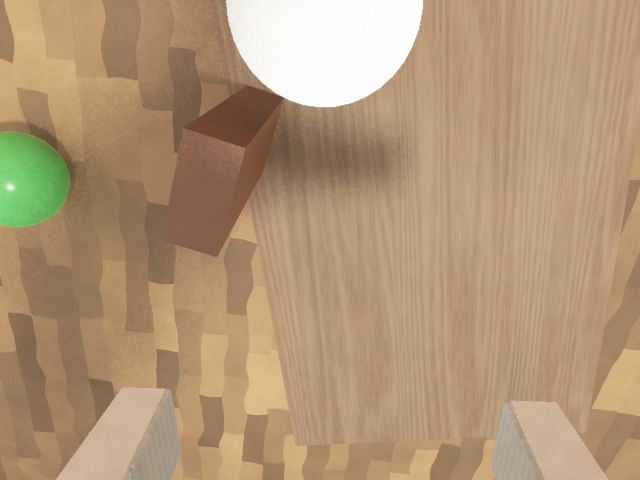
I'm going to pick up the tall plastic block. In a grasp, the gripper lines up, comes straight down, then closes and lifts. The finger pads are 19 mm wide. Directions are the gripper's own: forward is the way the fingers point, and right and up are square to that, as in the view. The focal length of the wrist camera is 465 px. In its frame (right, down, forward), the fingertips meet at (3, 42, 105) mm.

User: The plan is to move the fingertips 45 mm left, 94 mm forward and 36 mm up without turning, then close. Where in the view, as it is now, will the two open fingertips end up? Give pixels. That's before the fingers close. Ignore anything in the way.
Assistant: (128, 156) and (317, 158)

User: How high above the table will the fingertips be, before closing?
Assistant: 126 mm

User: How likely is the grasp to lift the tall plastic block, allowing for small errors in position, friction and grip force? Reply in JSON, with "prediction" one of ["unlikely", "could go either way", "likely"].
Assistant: {"prediction": "could go either way"}
